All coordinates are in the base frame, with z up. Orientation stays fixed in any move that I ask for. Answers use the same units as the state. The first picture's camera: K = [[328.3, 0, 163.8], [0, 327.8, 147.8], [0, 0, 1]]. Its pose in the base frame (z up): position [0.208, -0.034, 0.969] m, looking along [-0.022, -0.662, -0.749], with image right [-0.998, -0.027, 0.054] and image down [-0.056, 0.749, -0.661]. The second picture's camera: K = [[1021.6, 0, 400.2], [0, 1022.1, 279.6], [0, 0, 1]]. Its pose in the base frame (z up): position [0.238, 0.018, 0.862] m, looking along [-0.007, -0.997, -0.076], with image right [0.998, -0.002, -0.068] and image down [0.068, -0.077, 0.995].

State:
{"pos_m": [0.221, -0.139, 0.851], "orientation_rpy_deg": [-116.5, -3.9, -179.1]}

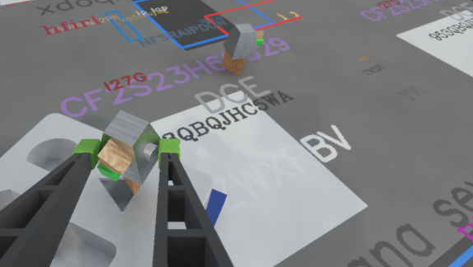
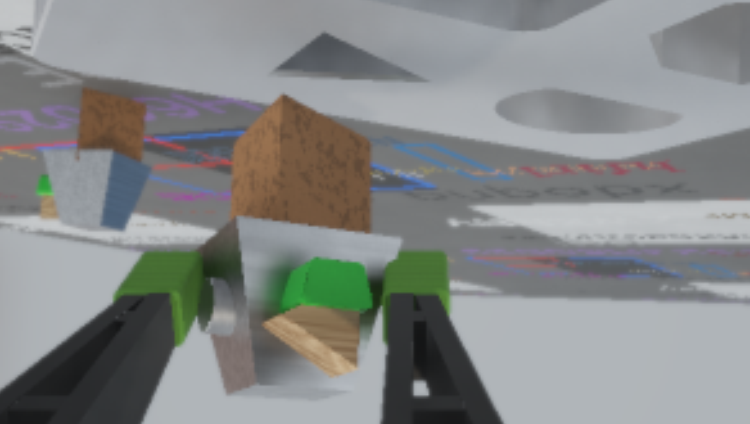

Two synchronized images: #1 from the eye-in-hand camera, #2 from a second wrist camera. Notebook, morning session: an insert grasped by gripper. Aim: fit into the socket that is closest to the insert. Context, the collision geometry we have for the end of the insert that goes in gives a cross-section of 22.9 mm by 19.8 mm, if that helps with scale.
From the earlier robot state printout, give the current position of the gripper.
[0.221, -0.139, 0.851]
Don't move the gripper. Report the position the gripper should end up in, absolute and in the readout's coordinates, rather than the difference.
[0.221, -0.139, 0.851]
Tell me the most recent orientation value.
[-116.5, -3.9, -179.1]
